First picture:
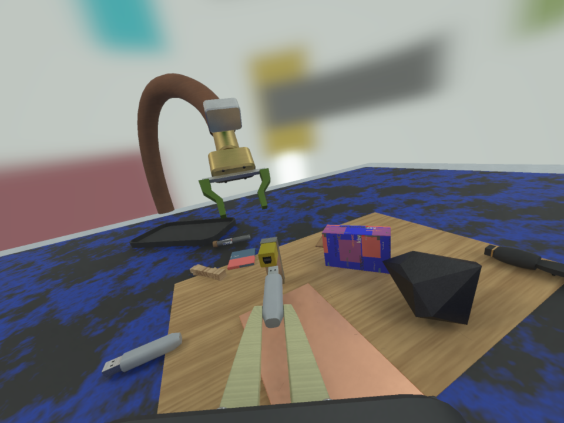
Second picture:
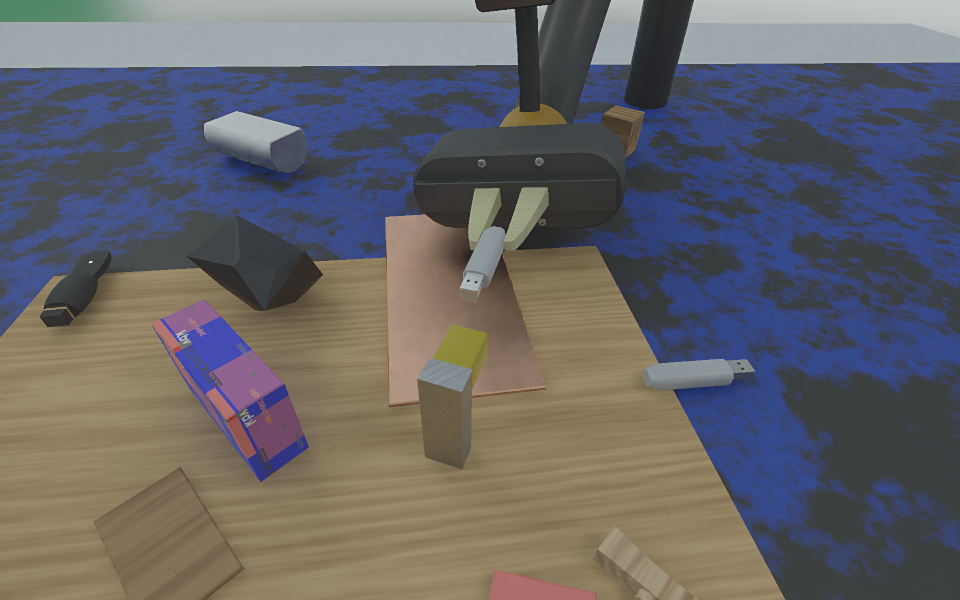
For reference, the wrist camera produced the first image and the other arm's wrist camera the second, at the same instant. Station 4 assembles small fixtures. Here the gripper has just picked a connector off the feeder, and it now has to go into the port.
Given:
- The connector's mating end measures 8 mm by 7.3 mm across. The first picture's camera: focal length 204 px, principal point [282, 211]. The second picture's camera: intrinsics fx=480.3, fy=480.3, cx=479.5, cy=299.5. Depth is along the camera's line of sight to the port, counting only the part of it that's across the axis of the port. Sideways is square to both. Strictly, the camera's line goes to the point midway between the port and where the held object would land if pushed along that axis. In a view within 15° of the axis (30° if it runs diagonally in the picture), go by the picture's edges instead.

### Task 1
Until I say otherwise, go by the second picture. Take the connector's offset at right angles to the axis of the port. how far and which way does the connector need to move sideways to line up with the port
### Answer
9.7 mm right
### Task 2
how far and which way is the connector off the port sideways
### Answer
9.7 mm left
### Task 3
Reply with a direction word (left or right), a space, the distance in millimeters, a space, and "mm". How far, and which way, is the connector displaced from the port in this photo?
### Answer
left 9.7 mm
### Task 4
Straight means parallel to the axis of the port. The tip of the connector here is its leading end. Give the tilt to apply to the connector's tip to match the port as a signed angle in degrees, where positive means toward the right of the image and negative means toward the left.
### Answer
-4°
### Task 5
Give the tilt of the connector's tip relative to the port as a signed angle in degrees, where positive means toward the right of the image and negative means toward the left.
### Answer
+4°
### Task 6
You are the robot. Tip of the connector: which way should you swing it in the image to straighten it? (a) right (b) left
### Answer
b
